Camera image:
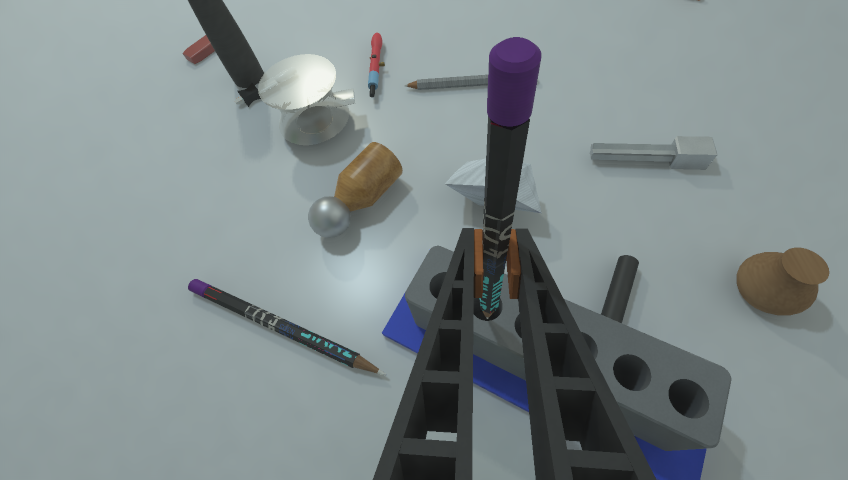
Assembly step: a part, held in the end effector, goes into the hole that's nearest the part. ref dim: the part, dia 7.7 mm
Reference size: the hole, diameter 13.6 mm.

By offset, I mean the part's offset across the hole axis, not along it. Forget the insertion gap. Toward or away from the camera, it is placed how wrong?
Too much toward the camera

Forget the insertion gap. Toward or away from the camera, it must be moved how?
Away from the camera

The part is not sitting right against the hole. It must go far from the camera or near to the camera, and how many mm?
Far from the camera, by 5.5 mm.

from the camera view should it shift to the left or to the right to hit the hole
to the left

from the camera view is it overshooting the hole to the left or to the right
to the right
